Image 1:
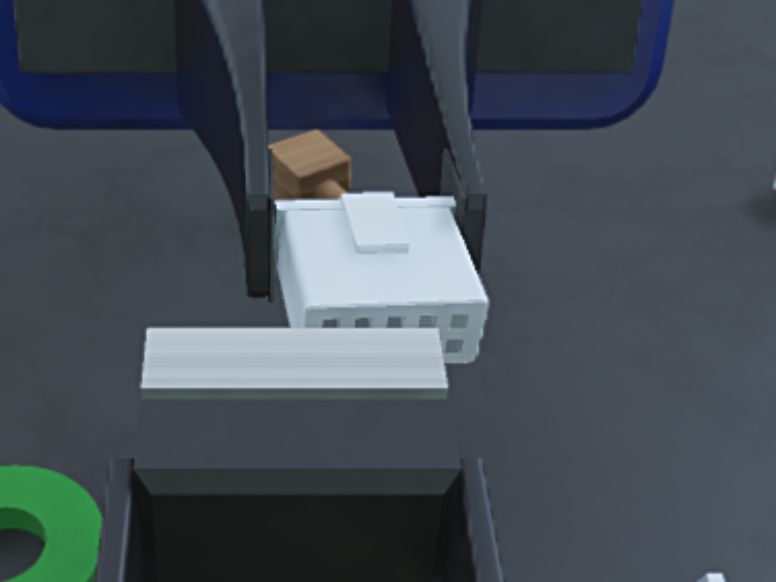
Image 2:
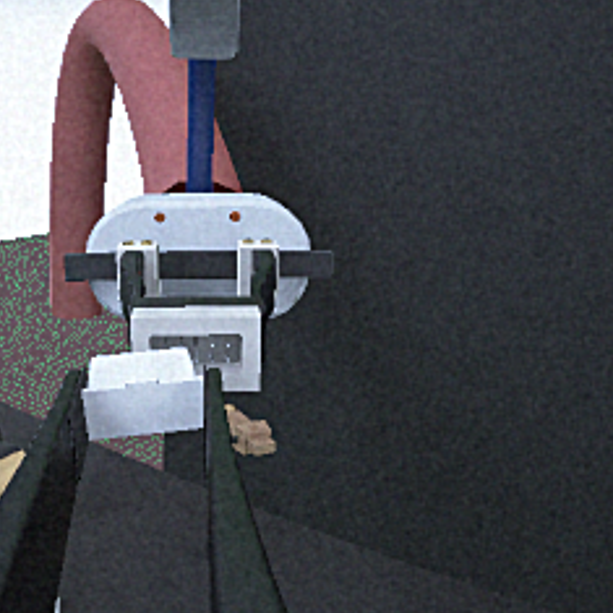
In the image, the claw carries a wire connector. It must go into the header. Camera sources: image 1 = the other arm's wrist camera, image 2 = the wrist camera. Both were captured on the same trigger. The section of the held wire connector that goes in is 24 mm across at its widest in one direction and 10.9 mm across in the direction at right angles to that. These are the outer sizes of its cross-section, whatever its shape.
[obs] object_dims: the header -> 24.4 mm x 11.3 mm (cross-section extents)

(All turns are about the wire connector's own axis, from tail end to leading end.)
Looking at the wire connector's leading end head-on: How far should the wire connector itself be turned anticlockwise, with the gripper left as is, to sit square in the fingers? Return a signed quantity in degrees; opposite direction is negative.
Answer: 3
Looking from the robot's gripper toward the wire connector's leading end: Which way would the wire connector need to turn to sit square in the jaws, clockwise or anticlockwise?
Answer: clockwise
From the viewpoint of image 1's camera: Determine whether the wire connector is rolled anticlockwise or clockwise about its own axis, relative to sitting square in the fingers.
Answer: clockwise
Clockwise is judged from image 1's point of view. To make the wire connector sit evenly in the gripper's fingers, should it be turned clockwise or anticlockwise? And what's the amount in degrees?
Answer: anticlockwise, 3 deg
